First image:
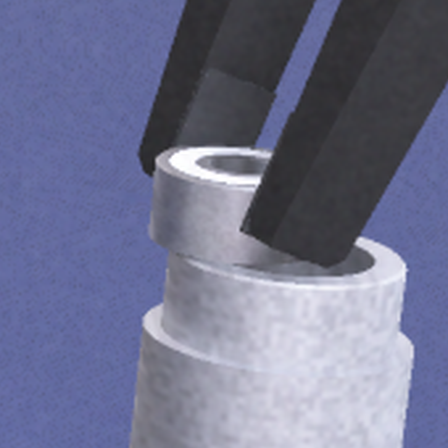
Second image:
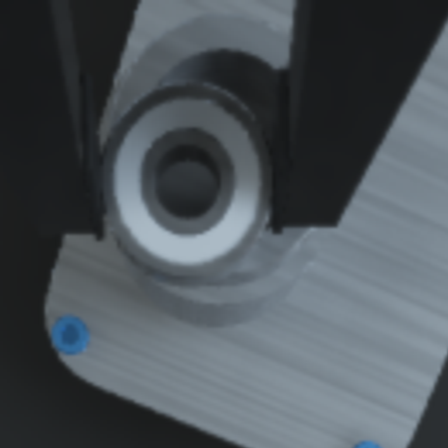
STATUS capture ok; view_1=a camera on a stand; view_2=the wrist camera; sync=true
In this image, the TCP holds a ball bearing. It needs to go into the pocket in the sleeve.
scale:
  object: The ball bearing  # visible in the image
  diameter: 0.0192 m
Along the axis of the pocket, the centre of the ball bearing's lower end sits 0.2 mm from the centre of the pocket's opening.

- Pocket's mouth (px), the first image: [288, 252]
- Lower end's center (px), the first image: [233, 240]
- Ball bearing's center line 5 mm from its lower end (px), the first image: [237, 197]
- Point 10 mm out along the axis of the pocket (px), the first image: [298, 165]
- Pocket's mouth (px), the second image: [223, 148]
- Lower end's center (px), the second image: [187, 196]
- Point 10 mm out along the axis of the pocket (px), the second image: [225, 127]
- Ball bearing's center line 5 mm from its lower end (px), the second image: [187, 188]
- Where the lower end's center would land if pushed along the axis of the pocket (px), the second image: [187, 197]
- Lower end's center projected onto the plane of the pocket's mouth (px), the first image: [232, 242]

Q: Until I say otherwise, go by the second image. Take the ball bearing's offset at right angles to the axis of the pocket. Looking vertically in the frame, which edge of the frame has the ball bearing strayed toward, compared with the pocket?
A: The bottom edge

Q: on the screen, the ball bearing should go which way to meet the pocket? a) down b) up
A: b

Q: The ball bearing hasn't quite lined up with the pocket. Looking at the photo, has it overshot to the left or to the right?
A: It has overshot to the left.

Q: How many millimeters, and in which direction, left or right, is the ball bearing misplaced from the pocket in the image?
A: 4.1 mm, left

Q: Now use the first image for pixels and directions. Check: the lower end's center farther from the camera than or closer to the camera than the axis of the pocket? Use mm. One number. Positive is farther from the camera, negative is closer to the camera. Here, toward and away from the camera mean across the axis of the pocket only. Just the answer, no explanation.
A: 1.3

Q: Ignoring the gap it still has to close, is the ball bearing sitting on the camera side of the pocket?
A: No

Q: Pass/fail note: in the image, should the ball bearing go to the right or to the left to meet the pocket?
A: To the right
